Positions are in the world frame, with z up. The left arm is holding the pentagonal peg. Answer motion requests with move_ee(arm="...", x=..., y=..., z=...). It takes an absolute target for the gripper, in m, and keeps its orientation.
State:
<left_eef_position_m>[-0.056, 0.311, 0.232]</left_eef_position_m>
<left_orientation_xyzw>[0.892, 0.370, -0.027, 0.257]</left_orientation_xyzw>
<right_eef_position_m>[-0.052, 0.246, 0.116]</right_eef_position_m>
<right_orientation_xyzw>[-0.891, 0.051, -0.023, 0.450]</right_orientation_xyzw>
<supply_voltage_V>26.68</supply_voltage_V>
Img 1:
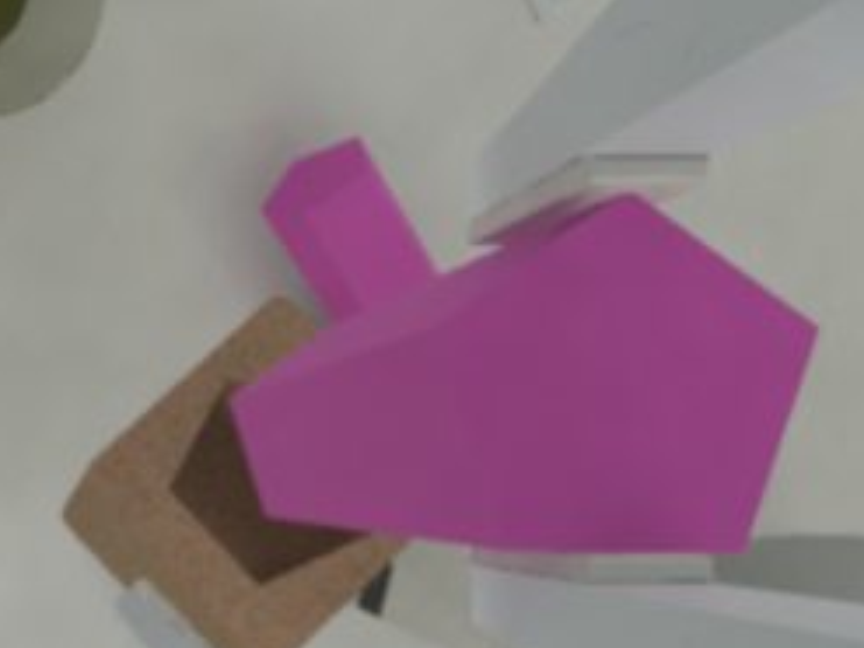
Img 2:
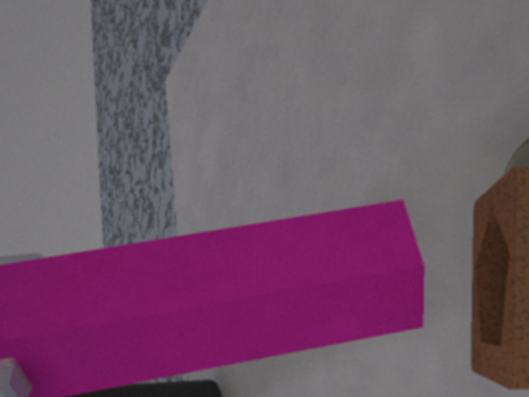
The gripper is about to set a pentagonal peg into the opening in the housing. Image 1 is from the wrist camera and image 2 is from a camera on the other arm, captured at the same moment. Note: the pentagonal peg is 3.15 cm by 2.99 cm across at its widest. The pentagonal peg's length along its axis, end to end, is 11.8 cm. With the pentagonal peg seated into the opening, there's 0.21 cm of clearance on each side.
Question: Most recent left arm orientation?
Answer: [0.892, 0.370, -0.027, 0.257]
